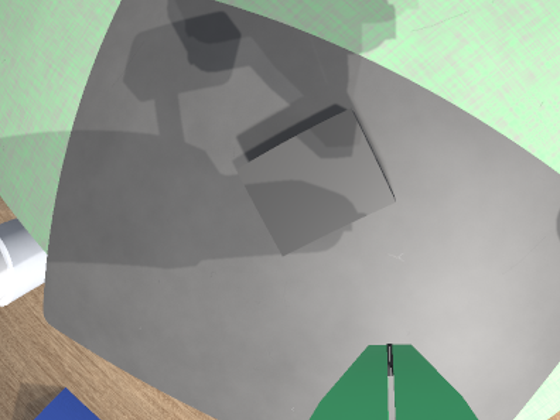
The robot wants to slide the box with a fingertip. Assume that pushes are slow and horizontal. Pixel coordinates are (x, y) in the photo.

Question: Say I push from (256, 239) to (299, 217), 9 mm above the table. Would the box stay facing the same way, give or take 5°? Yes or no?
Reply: No
